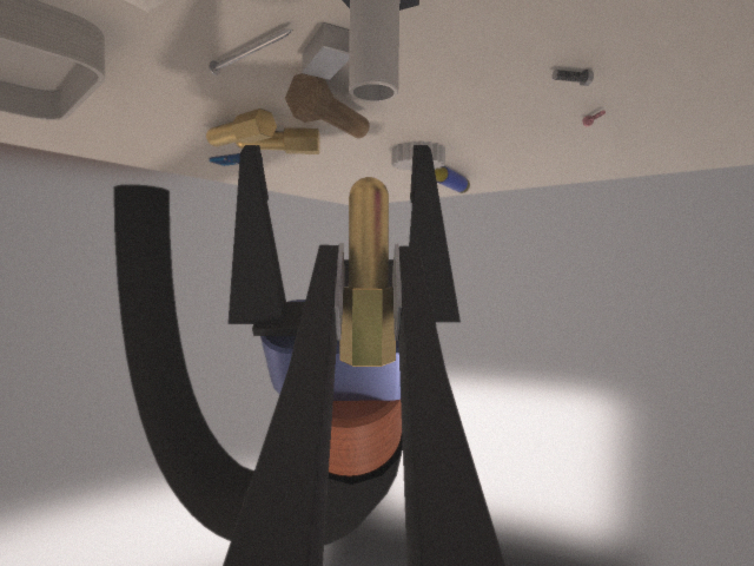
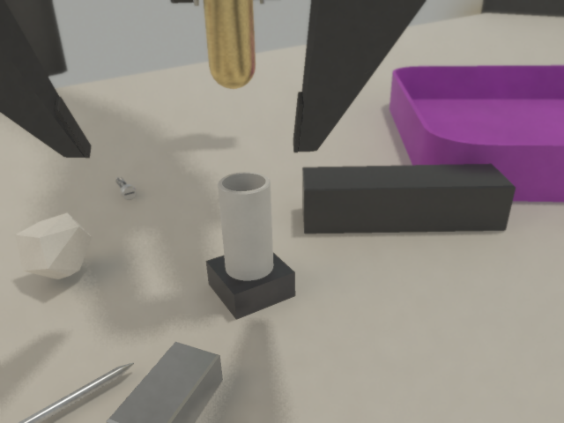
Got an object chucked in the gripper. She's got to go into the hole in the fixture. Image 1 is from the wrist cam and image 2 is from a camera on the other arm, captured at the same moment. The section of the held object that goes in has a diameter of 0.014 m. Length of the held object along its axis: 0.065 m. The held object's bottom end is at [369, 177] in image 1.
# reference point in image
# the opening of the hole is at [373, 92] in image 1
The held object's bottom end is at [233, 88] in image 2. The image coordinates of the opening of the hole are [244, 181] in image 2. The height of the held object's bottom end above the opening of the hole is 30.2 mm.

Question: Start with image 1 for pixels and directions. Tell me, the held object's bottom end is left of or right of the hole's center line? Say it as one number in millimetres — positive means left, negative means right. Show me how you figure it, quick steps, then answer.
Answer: Tip at [369, 177], hole at [373, 92]
Gap along the axis ≈ 30.2 mm
Pushed straight in, it lands at [370, 89]
Its miss has a component of 3.7 px left
Scale that way ≈ 2.86 px/mm
Offset = 3.7 / 2.86 = 1.3 mm
So: 1.3
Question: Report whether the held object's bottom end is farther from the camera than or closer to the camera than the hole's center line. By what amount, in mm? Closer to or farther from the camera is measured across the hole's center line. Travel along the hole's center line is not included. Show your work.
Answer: Image 1: tip at [369, 177], hole at [373, 92]
Image 2: tip at [233, 88], hole at [244, 181]
Let g be the gap along the axis, d the offset away from image 1's camera, and s the offset to the right in image 1
s ≈ -1.3 mm
In image 1 it looks 27.1 mm out along the axis: 0.93 g + 0.37 d = 27.1
In image 2 it looks 28.7 mm out along the axis: 0.91 g - 0.41 d - 0.01 s = 28.7
Solving: g = 30.3 mm, d = -2.8 mm
So: Closer, 2.8 mm
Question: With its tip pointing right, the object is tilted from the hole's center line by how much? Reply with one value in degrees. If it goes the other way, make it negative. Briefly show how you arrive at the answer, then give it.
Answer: Tip at [369, 177]
50 mm back along its center line: [368, 320]
If it were straight, that would be at [367, 320]
The difference has a component of 0.6 px right
At about 2.84 px/mm, that's 0.6 / 2.84 = 0.2 mm
Its rear end leans asin(0.2 / 50) = 0° that way
So: 0
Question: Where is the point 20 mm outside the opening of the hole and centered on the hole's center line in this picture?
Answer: [373, 150]
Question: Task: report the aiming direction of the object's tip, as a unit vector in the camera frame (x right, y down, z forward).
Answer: [0.01, -1.00, -0.04]
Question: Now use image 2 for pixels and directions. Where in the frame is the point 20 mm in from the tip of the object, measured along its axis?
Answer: [229, 17]
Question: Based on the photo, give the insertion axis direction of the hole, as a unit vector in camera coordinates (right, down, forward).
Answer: [0.02, 0.88, 0.47]
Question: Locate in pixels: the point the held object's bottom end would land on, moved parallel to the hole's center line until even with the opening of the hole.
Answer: [240, 178]
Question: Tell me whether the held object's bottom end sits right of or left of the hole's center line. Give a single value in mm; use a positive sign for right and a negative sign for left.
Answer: -1.2
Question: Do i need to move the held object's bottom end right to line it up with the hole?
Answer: Yes
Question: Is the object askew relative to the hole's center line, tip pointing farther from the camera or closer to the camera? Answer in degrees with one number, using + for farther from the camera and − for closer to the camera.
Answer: 0
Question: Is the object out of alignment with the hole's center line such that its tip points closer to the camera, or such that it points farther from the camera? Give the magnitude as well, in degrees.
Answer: 0°
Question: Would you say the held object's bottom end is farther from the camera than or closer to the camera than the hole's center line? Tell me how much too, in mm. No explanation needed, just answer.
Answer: Farther, 2.8 mm
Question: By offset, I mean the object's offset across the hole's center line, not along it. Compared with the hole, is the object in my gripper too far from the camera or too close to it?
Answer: It's too far from the camera.
